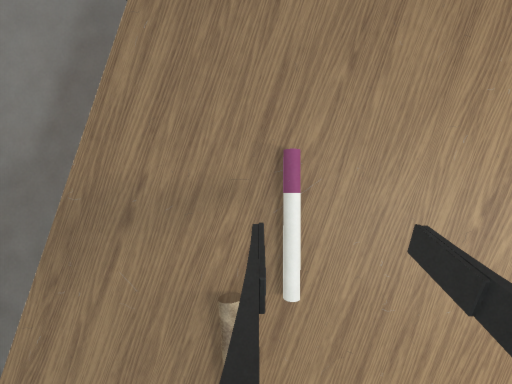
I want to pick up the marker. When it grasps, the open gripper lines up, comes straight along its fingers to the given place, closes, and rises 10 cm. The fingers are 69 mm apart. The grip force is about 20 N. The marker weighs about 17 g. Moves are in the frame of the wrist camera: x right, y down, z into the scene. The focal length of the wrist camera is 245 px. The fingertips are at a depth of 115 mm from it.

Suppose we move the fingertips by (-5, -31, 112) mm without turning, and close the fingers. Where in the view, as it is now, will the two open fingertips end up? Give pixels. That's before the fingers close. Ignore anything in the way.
(254, 180) and (328, 181)

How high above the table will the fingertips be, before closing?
10 mm

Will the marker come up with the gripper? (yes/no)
yes
